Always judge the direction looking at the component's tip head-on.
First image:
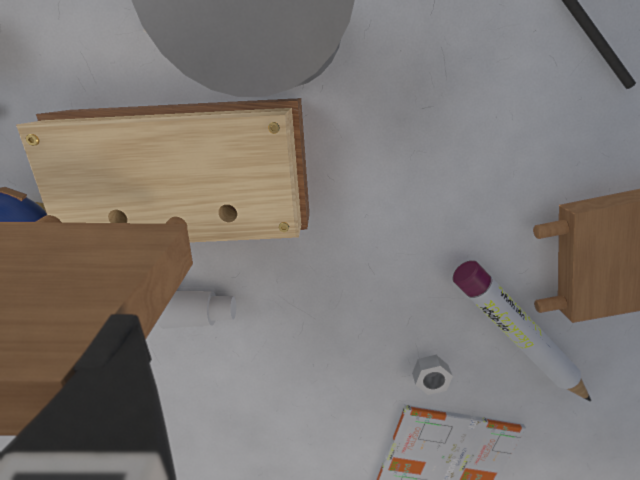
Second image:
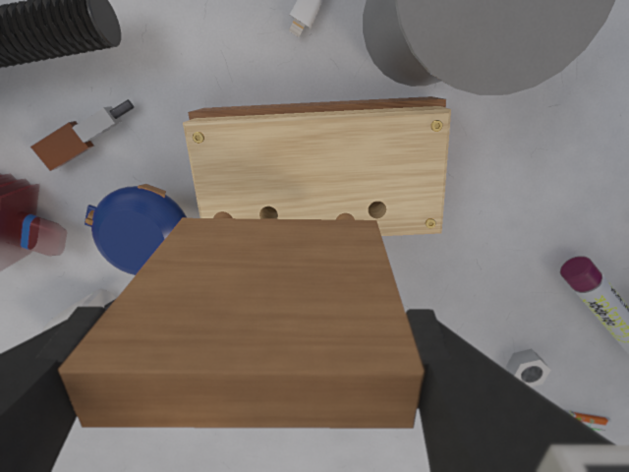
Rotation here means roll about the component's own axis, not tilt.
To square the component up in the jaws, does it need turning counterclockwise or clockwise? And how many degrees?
0°
